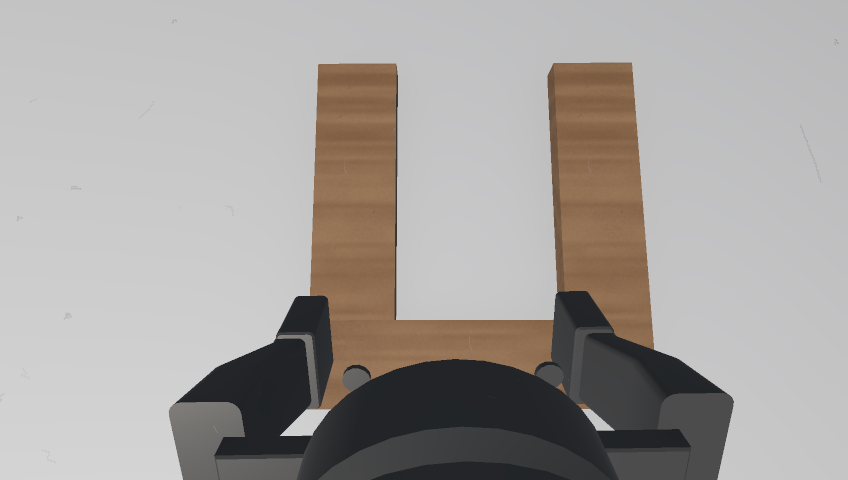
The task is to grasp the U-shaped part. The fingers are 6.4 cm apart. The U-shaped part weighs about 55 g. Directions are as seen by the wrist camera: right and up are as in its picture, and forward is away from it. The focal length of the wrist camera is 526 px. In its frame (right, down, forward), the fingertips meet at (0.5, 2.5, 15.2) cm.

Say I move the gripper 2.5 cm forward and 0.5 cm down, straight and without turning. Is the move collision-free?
No

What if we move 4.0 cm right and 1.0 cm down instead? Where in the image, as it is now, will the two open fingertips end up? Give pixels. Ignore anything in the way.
(471, 364) and (692, 360)

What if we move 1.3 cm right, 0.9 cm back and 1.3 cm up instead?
(373, 286) and (609, 282)

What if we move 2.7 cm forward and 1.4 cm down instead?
(345, 359) and (533, 355)

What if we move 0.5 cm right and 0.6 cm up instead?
(350, 308) and (571, 304)
